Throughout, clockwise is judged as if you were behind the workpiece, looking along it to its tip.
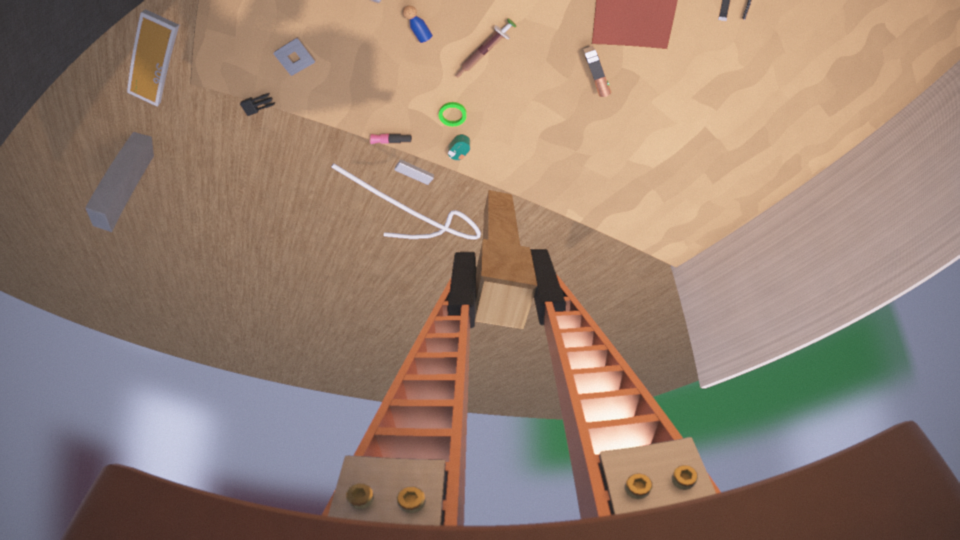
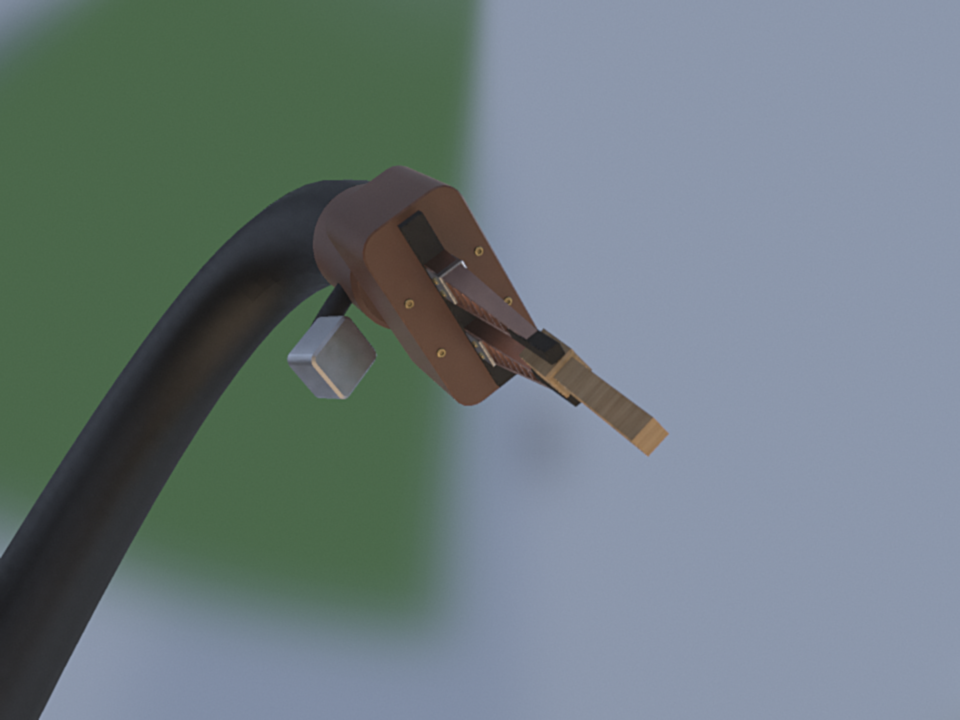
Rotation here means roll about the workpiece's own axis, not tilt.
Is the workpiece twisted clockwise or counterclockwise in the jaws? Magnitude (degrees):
Clockwise, 13 deg
